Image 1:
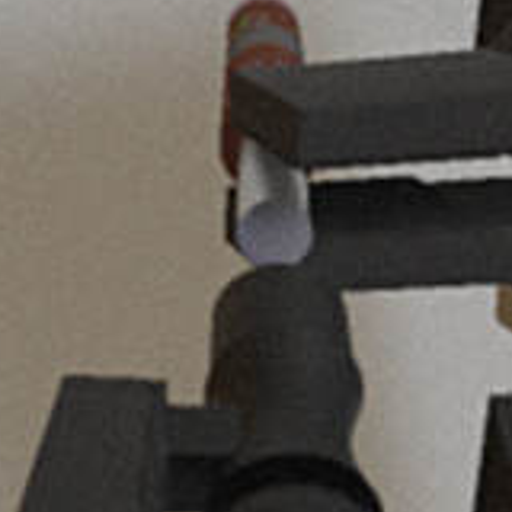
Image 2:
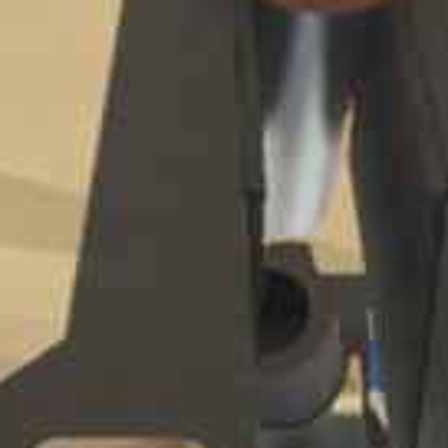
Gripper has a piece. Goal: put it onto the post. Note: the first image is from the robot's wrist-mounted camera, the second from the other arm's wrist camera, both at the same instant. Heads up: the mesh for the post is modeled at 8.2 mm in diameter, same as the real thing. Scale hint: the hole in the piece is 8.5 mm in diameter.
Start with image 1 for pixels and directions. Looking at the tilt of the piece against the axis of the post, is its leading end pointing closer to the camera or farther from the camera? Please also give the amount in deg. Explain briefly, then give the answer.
If it were straight, the piece would be seen about 22° from end-on
It's seen about 32° from end-on
Its back end leans 32 - 22 = 10° farther from the camera, so its leading end points closer to the camera
Answer: 10 deg closer
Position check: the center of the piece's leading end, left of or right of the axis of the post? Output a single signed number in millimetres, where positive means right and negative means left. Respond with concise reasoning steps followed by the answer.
Leading end at x=279, y=320, post at x=274, y=234
Gap along the axis ≈ 25.3 mm
Pushed straight on, it lands at x=274, y=234
Its miss has a component of 0.1 px right
Scale that way ≈ 9.03 px/mm
Offset = 0.1 / 9.03 = 0.0 mm
Answer: 0.0
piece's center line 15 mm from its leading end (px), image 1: x=285, y=415
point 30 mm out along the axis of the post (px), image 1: x=280, y=340
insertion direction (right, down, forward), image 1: [-0.01, -0.34, 0.94]
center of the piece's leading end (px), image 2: x=266, y=310
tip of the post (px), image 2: x=282, y=189
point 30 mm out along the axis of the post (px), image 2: x=263, y=329
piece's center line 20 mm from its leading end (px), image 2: x=287, y=388
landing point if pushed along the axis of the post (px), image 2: x=282, y=190
